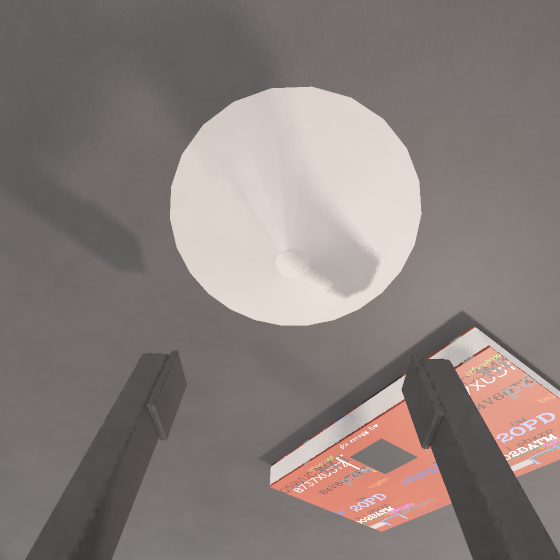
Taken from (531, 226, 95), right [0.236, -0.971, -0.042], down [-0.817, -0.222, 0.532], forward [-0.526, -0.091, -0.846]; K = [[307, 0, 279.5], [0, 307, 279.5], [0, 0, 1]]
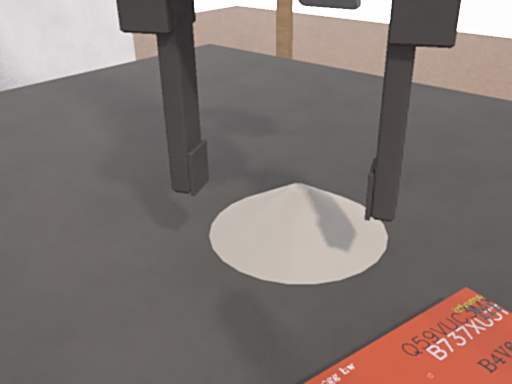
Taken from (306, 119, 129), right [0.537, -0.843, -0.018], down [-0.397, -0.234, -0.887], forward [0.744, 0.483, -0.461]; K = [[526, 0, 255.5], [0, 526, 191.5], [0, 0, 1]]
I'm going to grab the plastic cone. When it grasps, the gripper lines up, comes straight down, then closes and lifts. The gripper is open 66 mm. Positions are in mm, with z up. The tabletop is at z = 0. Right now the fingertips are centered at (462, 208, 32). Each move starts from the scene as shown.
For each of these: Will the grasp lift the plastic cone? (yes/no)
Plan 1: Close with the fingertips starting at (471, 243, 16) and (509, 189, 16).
no
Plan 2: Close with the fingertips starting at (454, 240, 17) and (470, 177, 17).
no
